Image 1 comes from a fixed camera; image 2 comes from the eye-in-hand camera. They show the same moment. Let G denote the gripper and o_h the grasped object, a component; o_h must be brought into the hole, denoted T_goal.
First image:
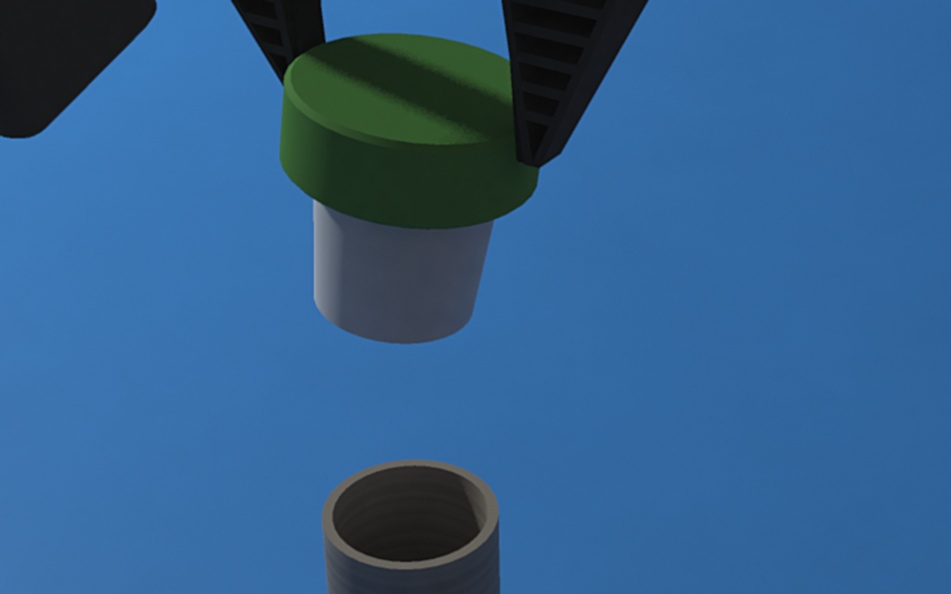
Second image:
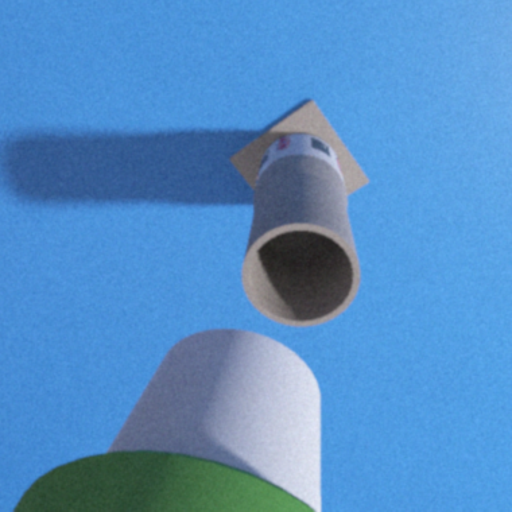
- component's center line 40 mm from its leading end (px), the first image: (416, 101)
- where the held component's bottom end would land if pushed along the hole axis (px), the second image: (262, 233)
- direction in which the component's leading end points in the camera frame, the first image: [-0.12, 0.85, 0.52]
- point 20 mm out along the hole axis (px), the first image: (406, 434)
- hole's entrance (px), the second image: (300, 277)
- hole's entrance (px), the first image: (410, 512)
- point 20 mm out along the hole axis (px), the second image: (301, 316)
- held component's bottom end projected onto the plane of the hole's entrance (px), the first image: (408, 571)

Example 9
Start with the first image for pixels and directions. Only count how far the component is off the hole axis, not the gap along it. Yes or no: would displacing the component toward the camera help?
No

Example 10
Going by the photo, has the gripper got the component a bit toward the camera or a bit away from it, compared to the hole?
A bit toward the camera, 19 mm.
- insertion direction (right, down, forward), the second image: [0.02, -0.36, 0.93]
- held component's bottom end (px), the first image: (394, 299)
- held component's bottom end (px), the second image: (238, 392)

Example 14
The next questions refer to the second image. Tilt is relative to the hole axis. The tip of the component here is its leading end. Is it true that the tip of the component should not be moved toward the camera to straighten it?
Yes
